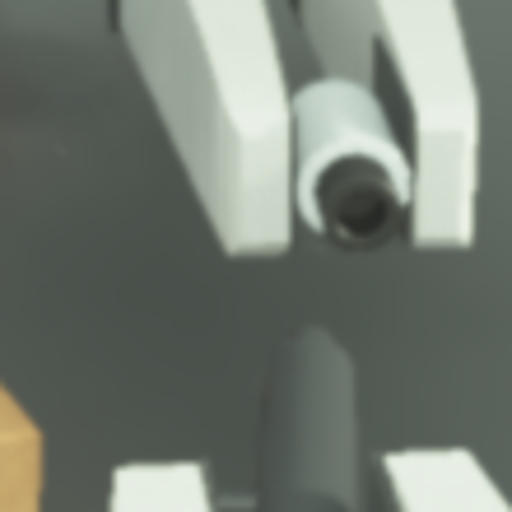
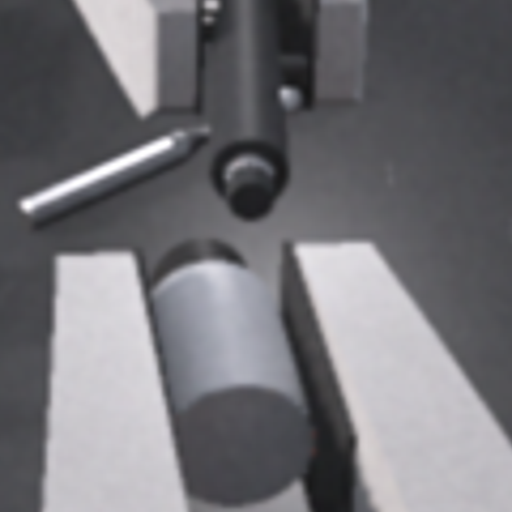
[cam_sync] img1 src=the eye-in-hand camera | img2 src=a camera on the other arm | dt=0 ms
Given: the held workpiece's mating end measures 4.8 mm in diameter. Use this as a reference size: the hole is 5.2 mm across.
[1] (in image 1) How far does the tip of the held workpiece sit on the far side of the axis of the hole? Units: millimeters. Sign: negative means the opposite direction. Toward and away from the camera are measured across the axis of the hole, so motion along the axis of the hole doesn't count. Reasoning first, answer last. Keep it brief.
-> Image 1: tip at (309, 347), hole at (362, 215)
Image 2: tip at (250, 202), hole at (199, 277)
Let g be the gap along the axis, d the offset away from image 1's camera, and s the offset to the right in image 1
s ≈ -8.6 mm
In image 1 it looks 10.0 mm out along the axis: 0.44 g + 0.9 d + 0.04 s = 10.0
In image 2 it looks 6.2 mm out along the axis: 0.55 g - 0.74 d + 0.39 s = 6.2
Solving: g = 19.8 mm, d = 1.8 mm
=> 1.8
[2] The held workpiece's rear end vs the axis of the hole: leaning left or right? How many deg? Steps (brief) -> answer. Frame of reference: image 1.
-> Tip at (309, 347)
20 mm back along its center line: (306, 457)
If it were straight, that would be at (338, 459)
The difference has a component of 29.8 px left
At about 11.89 px/mm, that's 29.8 / 11.89 = 2.5 mm
Its rear end leans asin(2.5 / 20) = 7° that way, so its tip points right
=> Left, 7°
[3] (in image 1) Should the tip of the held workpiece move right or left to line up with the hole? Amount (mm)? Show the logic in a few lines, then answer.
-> Tip at (309, 347), hole at (362, 215)
Gap along the axis ≈ 20.0 mm
Pushed straight in, it lands at (286, 255)
Its miss has a component of 84.5 px left
Scale that way ≈ 9.79 px/mm
Offset = 84.5 / 9.79 = 8.6 mm
=> Right, 8.6 mm
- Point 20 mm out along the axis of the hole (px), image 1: (393, 304)
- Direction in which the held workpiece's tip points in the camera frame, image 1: [0.12, -0.39, 0.91]
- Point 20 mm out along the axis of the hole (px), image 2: (174, 168)
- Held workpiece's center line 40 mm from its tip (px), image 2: (244, 30)
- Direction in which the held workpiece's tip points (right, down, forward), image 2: [-0.09, 0.41, -0.91]
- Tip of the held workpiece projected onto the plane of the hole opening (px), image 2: (284, 313)
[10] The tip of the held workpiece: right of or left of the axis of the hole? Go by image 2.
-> Right
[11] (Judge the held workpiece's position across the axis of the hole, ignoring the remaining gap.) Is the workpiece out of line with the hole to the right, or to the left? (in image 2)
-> right
